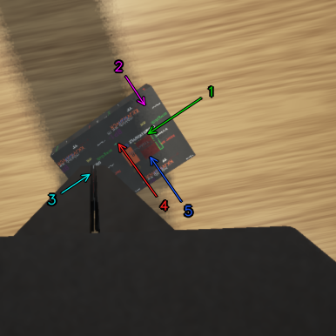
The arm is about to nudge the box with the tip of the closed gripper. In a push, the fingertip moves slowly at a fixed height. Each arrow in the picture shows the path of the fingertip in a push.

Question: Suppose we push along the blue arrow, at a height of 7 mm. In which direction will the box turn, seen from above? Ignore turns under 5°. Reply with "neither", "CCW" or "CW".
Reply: CCW
